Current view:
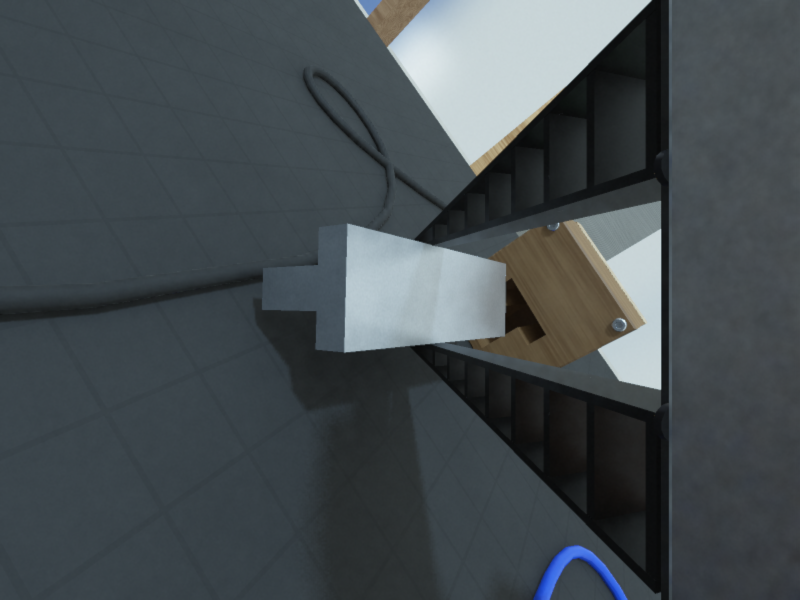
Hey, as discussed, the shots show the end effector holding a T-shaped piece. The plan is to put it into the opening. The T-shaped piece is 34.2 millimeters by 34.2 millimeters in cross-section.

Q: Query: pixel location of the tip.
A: (472, 299)
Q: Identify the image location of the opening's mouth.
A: (501, 322)
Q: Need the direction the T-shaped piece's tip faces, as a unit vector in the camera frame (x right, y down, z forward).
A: [0.57, 0.04, 0.82]
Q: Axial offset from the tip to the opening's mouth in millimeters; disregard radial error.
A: 30 mm
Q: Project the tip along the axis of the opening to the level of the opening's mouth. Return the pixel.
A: (494, 299)
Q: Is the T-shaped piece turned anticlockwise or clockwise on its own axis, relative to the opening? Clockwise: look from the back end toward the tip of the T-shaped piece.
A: Clockwise
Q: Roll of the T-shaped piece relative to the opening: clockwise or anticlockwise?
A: Clockwise
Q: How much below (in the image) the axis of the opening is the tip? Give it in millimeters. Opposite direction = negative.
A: -13
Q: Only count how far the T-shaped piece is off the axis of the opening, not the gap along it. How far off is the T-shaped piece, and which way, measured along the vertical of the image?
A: 13 mm toward the top
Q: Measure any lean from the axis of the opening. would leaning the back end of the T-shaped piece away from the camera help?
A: no
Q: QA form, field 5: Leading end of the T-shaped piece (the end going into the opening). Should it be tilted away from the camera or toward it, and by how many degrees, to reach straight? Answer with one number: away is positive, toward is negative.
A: 2°
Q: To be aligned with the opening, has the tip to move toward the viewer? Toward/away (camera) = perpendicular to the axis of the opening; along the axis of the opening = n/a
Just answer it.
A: Yes
